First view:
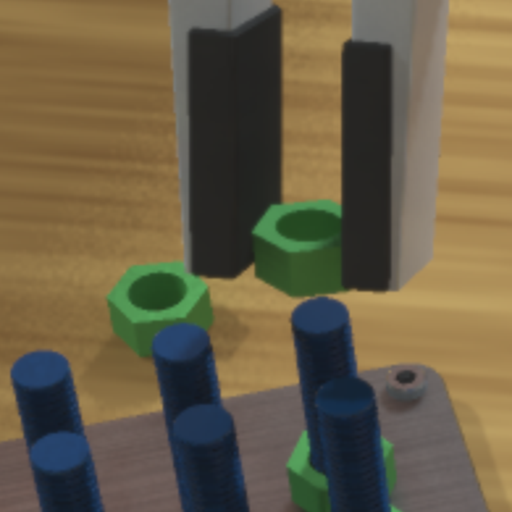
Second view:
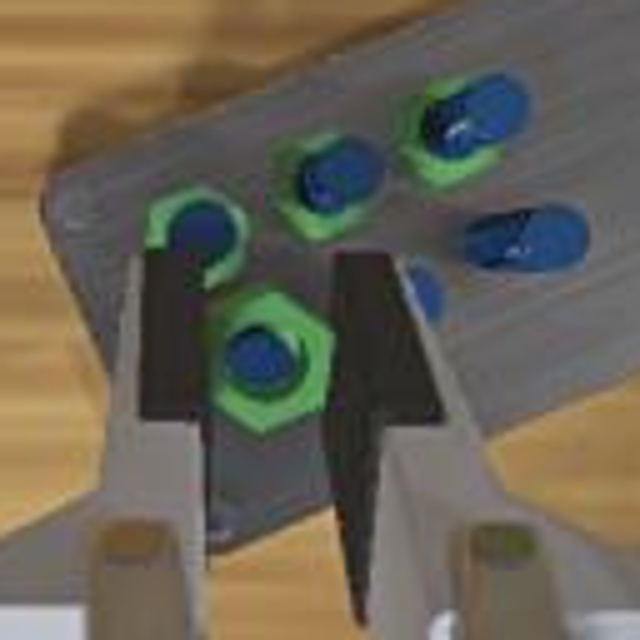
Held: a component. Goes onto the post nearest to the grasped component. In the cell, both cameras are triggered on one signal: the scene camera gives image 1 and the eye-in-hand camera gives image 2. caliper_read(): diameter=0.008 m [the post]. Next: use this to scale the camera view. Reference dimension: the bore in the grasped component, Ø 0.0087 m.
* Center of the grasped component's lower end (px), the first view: (312, 272)
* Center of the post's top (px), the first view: (319, 314)
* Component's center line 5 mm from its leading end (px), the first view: (310, 237)
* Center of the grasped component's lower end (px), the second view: (262, 346)
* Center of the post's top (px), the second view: (261, 366)
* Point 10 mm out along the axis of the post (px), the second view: (269, 372)
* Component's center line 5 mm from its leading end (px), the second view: (265, 358)
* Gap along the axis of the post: 9 mm
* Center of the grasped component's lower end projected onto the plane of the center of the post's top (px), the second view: (255, 342)
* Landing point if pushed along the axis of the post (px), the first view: (320, 328)
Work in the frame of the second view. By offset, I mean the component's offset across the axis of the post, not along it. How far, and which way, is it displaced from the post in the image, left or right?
1 mm left
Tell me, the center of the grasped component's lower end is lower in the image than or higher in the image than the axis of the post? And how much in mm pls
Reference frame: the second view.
3 mm higher
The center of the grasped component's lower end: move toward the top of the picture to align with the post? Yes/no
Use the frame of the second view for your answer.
No
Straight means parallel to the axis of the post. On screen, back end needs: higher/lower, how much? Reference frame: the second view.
Higher, 11°
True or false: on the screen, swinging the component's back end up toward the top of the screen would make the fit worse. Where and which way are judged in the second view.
False
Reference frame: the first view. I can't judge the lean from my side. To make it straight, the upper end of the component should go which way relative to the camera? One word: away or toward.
toward
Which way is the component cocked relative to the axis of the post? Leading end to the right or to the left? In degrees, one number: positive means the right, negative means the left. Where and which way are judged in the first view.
-4
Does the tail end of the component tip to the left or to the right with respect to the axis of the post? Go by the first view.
Right
